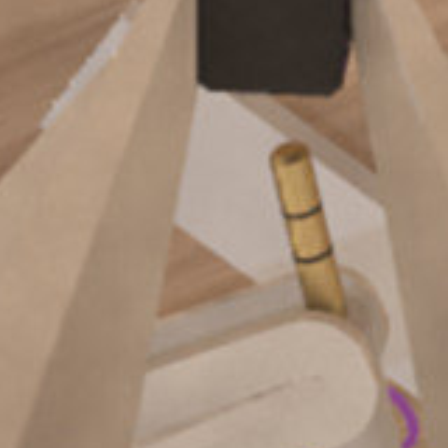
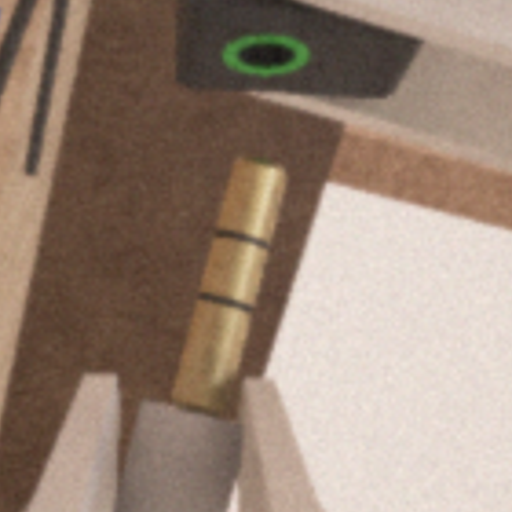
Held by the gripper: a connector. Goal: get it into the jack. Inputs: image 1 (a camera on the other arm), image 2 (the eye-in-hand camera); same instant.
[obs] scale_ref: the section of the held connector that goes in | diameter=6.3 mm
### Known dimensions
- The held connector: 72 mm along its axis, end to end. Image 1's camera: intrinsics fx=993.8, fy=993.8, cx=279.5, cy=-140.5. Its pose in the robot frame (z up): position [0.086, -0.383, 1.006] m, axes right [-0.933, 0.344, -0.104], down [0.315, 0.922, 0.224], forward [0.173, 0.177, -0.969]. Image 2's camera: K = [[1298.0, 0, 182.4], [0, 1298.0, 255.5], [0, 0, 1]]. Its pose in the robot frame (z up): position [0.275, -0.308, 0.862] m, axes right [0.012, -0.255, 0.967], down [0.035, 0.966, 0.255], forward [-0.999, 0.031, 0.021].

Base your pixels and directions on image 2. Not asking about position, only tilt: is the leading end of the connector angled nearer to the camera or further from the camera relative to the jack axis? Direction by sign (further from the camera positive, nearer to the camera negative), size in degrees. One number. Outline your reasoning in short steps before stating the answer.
If it were straight, the connector would be seen about 68° from end-on
It's seen about 79° from end-on
Its rear end leans 79 - 68 = 11° further from the camera, so its leading end points nearer to the camera
Answer: -11
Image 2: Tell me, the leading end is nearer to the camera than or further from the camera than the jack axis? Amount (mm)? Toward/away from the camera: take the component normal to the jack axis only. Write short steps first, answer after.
Image 2: leading end at (262, 162), jack at (266, 55)
Image 1: leading end at (287, 148), jack at (268, 67)
Let g be the gap along the axis, d the offset away from image 2's camera, and s the offset to the right in image 2
s ≈ -0.4 mm
In image 2 it looks 12.3 mm out along the axis: 0.9 g + 0.44 d = 12.3
In image 1 it looks 3.1 mm across the axis (right is positive): 0.96 d - 0.26 s = 3.1
Solving: g = 12.1 mm, d = 3.1 mm
Answer: Further, 3.1 mm
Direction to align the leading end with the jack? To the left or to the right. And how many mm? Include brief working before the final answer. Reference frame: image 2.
Leading end at (262, 162), jack at (266, 55)
Gap along the axis ≈ 12.1 mm
Pushed straight in, it lands at (262, 67)
Its miss has a component of 3.4 px to the left
Scale that way ≈ 8.51 px/mm
Offset = 3.4 / 8.51 = 0.4 mm
Answer: Right, 0.4 mm
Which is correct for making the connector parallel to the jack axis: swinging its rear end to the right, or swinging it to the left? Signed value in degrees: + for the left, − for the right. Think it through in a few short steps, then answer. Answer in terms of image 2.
Leading end at (262, 162)
30 mm back along its center line: (196, 413)
If it were straight, that would be at (261, 418)
The difference has a component of 66.5 px to the left
At about 8.97 px/mm, that's 66.5 / 8.97 = 7.4 mm
Its rear end leans asin(7.4 / 30) = 14° that way, so its leading end points to the right
Answer: -14
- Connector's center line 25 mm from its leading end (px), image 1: (322, 293)
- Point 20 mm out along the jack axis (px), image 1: (265, 199)
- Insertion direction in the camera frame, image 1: [0.02, -1.00, -0.01]
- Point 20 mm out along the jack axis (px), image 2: (265, 217)
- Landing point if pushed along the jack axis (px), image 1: (289, 68)
